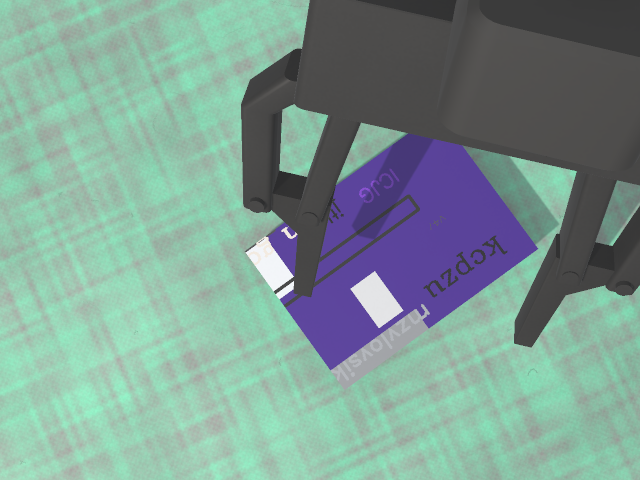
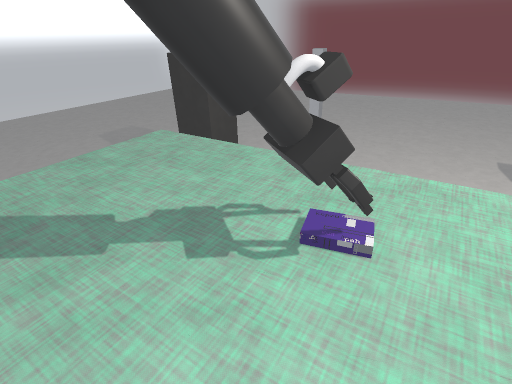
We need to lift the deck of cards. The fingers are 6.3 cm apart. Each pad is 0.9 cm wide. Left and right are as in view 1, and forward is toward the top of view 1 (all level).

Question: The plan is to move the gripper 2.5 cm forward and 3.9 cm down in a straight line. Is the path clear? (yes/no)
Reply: no
